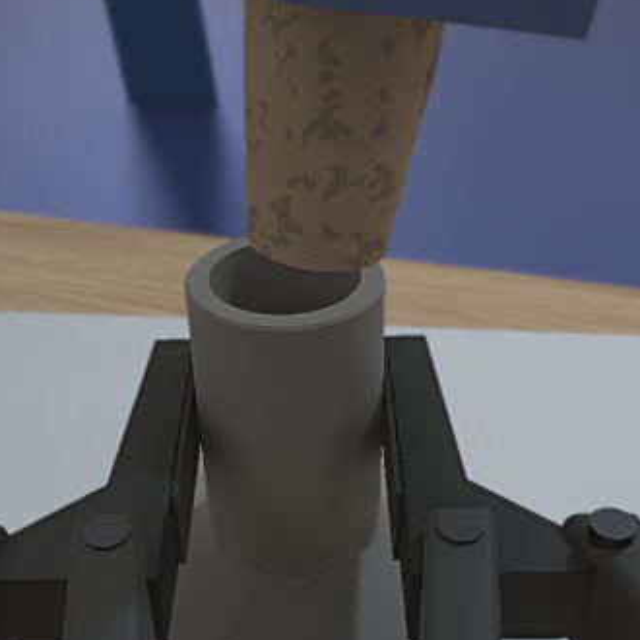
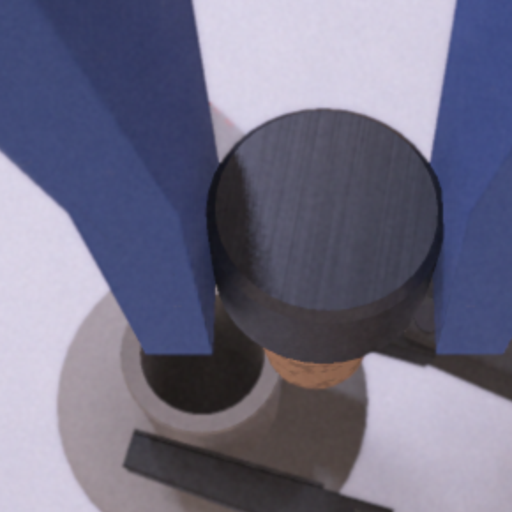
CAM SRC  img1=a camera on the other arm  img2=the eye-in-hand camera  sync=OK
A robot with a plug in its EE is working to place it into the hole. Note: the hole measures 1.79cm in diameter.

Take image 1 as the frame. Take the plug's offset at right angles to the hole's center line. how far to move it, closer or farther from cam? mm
farther, 15.2 mm
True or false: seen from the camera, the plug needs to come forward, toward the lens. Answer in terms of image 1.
False
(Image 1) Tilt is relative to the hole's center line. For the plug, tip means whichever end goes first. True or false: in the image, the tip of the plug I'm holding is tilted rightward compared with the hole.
False
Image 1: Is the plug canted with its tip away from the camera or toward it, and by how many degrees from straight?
Tip toward the camera, 3°
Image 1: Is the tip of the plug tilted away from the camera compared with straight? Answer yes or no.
no
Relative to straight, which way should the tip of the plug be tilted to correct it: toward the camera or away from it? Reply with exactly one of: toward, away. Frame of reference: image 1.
away
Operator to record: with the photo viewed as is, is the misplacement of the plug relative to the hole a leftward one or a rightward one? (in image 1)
Rightward
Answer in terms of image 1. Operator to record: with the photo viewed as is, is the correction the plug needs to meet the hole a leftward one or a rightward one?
Leftward
